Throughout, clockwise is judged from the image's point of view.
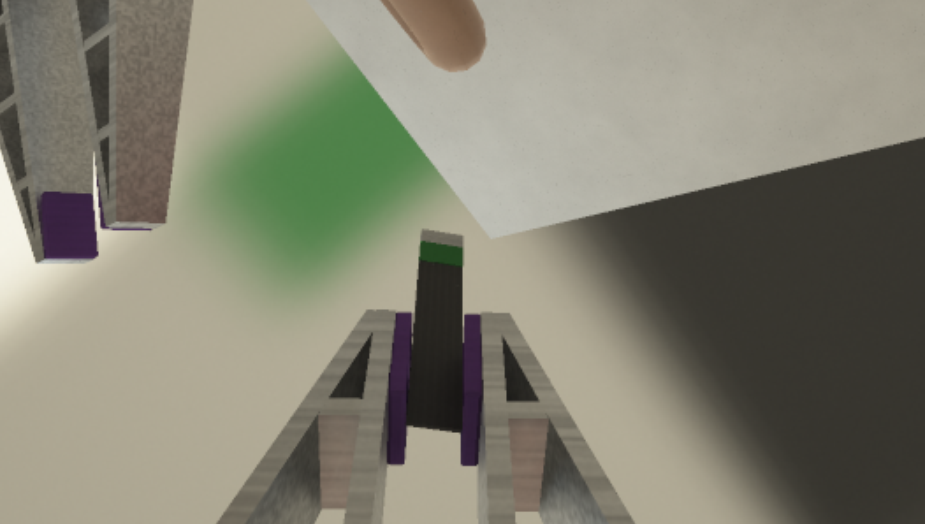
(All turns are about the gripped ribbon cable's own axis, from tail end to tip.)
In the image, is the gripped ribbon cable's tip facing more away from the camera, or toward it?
away
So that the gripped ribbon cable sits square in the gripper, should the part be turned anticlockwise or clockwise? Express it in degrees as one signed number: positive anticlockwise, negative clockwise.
9
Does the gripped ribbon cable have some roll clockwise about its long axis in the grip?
yes
